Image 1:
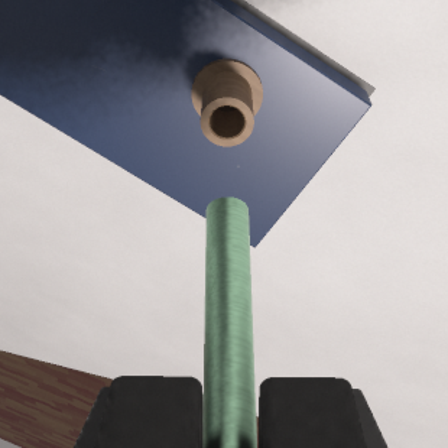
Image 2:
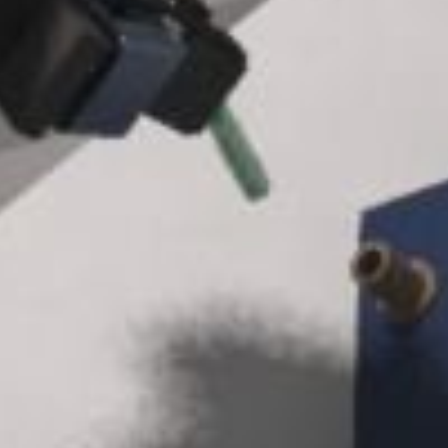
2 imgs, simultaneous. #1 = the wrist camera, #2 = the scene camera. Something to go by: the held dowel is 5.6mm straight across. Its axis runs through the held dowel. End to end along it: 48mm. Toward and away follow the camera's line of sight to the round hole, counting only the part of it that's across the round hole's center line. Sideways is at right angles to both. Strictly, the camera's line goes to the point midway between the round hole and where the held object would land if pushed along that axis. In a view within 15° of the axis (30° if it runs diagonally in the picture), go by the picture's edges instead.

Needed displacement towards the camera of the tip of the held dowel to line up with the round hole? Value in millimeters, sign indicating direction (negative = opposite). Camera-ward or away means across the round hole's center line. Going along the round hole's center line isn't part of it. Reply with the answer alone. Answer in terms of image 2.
0
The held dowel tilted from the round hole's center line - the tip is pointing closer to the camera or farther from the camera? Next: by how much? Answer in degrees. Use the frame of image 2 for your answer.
2.7 degrees farther
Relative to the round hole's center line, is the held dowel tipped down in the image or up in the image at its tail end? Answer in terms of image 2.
up
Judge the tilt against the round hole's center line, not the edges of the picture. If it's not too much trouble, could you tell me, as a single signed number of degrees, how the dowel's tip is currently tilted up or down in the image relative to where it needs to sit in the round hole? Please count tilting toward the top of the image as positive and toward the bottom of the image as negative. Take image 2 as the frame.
-18.5°
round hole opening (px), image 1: (227, 122)
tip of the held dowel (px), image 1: (227, 211)
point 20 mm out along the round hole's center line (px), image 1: (227, 177)
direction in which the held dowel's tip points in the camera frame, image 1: [0.01, -0.65, 0.76]
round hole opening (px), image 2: (368, 262)
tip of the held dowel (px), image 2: (257, 189)
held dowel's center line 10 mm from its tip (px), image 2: (237, 152)
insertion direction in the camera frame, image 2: [0.57, 0.41, 0.71]
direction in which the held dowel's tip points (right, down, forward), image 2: [0.32, 0.62, 0.72]
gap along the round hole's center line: 33 mm
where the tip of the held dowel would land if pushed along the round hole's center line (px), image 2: (362, 269)
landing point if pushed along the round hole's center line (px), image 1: (227, 112)
